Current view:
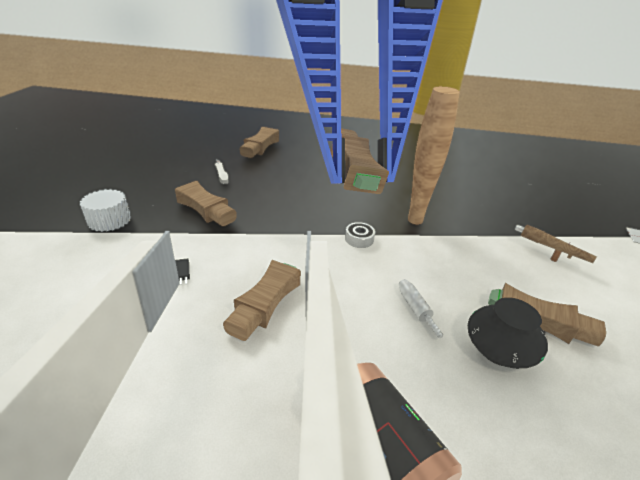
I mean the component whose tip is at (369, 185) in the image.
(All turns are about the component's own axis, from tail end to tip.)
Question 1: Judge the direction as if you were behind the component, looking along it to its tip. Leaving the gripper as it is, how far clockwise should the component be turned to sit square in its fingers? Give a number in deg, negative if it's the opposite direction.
10
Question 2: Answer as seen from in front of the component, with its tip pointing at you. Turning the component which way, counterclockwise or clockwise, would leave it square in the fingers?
Counterclockwise
